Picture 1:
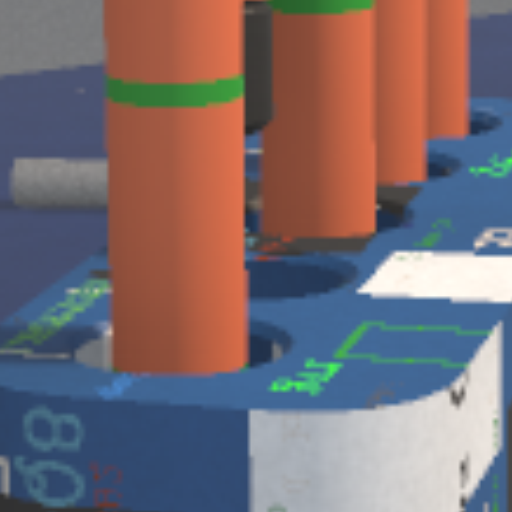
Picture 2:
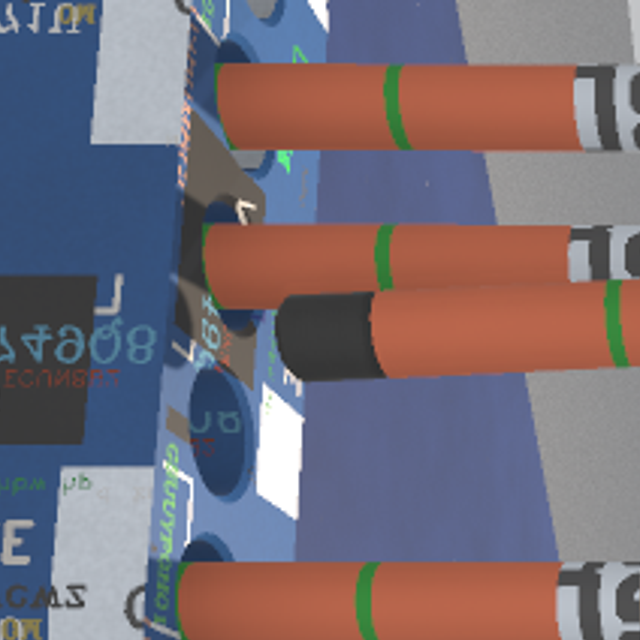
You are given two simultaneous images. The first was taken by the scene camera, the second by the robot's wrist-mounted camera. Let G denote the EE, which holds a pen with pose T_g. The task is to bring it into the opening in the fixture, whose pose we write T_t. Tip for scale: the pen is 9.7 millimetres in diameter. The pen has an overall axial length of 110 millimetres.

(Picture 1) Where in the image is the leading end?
(214, 130)
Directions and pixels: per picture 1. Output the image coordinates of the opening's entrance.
(254, 273)
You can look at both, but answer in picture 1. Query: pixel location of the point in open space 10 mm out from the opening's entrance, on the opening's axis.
(252, 149)
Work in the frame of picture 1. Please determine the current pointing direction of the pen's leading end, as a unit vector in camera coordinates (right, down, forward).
[0.02, 0.99, 0.13]
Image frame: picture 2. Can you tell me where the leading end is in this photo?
(289, 339)
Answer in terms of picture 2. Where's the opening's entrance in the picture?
(223, 432)
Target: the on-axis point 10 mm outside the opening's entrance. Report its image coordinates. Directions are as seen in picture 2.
(309, 432)
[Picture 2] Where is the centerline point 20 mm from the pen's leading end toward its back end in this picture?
(465, 331)
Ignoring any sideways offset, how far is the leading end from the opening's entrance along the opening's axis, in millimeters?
9.5 mm
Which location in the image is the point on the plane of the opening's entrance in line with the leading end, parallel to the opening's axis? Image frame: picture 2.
(205, 339)
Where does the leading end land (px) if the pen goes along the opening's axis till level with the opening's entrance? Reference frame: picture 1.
(216, 242)
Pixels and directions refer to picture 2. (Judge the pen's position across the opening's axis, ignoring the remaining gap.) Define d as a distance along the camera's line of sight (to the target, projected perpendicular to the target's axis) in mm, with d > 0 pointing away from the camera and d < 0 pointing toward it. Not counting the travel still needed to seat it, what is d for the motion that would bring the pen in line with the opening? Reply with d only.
1.9
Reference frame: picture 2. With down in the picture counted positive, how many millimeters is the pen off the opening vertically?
-10.5 mm
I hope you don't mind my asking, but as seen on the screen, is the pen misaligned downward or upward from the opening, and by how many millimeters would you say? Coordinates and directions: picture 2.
Upward, 10.5 mm
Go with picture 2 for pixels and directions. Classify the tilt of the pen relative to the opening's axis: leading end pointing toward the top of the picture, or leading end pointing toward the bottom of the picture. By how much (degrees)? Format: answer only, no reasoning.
3° down
